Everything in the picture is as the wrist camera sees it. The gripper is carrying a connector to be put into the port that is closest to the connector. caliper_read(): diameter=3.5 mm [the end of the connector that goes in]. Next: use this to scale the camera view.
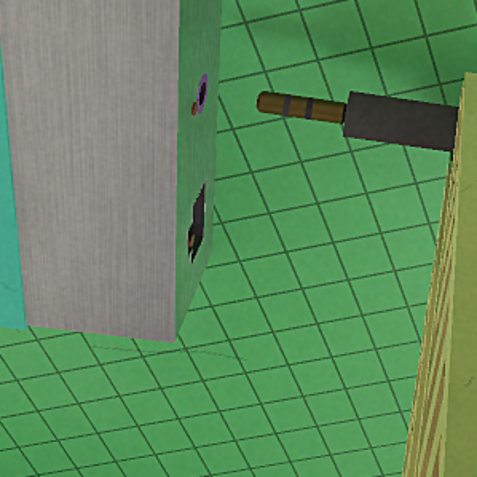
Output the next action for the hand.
It's lined up and straight, so guide it straight in.

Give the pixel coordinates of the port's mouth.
(202, 93)

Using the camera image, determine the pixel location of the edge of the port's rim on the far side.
(204, 93)

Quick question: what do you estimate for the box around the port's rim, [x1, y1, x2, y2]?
[198, 81, 205, 105]

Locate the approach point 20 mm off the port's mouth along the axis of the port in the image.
(329, 111)

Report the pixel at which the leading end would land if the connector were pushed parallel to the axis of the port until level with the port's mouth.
(202, 93)

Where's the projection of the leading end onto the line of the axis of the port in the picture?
(258, 101)
